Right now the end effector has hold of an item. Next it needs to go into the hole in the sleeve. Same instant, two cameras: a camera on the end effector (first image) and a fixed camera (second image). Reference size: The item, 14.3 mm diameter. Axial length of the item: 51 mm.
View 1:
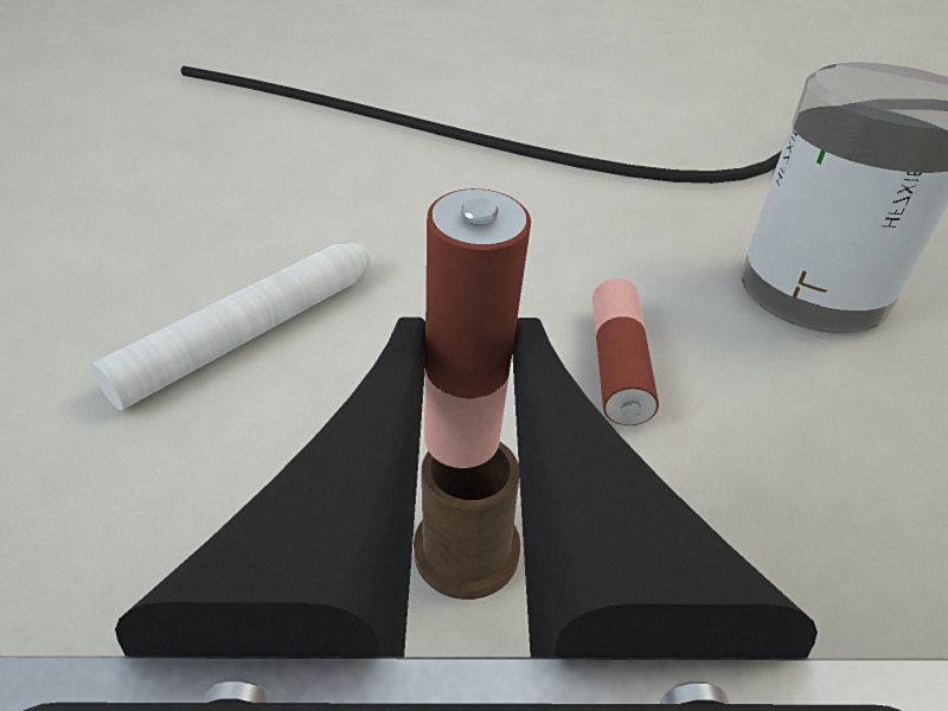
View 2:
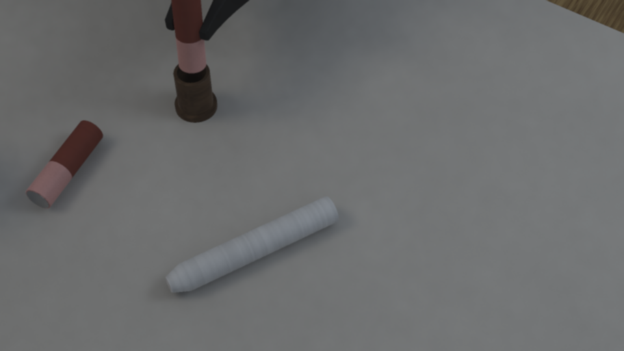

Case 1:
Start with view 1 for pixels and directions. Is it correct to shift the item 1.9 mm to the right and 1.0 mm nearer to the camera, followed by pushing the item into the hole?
Not yet. Swing the item's top 6° further from the camera, pivoting on its tip. Then make that move, and guide it straight in.
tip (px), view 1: x=461, y=437
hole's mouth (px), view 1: x=470, y=468
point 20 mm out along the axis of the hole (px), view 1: x=473, y=393
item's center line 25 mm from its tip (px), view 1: x=469, y=344
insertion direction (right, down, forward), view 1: [-0.03, 0.76, 0.65]
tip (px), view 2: x=192, y=64
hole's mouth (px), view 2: x=191, y=72
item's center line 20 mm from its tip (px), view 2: x=189, y=34
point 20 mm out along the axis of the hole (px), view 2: x=187, y=45
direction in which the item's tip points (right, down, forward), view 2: [-0.02, 0.67, 0.74]
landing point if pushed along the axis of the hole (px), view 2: x=193, y=74
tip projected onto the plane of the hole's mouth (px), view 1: x=461, y=463
